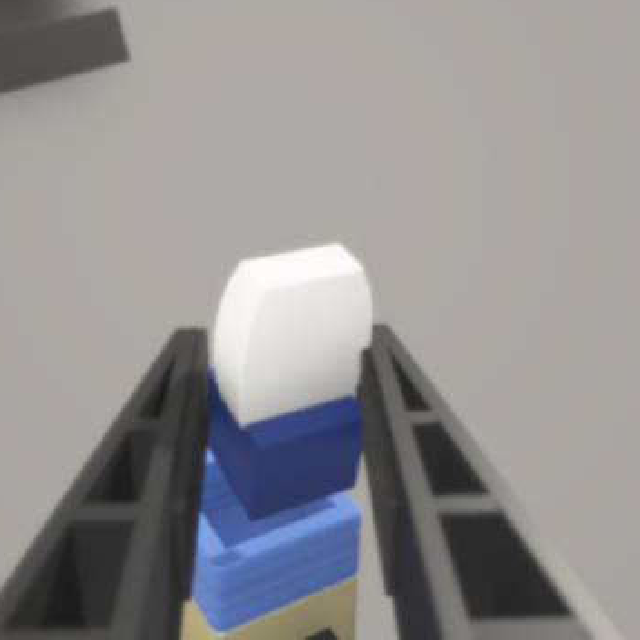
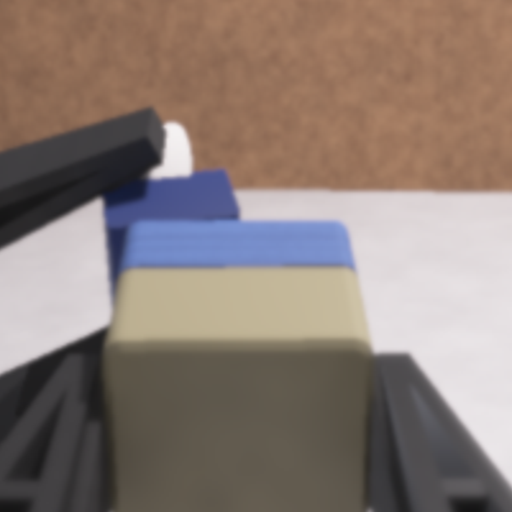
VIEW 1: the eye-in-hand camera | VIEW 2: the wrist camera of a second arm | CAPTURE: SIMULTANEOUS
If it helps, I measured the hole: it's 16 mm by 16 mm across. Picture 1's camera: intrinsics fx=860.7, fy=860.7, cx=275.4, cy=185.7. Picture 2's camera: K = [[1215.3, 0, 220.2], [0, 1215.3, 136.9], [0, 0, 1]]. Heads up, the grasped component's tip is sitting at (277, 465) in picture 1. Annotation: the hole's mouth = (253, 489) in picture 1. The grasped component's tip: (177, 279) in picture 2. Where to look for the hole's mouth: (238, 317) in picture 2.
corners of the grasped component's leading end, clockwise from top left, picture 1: (205, 443), (299, 416), (351, 489), (251, 522)
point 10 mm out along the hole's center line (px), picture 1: (252, 427)
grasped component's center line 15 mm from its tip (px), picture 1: (288, 372)
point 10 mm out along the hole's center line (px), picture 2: (237, 272)
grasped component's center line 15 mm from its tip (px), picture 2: (163, 220)
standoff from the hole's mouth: 8.3 mm
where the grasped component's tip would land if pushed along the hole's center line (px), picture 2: (174, 317)
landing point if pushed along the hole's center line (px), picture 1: (276, 518)
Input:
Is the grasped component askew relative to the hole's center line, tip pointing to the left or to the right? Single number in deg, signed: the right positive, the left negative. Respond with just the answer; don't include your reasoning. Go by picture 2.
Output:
9
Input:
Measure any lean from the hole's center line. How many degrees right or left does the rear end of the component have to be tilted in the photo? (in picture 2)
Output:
9° right.
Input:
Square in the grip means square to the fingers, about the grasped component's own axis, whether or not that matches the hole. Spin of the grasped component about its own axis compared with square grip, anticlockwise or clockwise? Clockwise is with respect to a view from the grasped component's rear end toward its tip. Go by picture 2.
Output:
anticlockwise
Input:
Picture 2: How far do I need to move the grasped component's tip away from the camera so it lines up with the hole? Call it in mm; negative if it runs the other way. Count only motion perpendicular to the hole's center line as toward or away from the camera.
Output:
-0.3
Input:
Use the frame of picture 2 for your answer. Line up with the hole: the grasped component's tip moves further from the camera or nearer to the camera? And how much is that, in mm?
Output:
0.3 mm nearer
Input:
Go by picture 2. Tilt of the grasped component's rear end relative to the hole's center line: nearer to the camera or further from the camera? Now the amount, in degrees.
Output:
1° nearer
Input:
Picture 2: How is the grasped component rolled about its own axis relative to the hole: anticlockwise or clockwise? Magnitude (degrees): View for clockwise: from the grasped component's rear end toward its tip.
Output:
1° clockwise
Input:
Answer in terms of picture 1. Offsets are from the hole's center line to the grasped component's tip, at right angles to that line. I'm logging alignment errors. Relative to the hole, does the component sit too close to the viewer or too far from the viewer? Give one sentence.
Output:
It sits too close to the viewer.
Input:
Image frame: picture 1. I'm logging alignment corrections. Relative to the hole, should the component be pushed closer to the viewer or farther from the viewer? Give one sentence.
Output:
It should be pushed farther from the viewer.
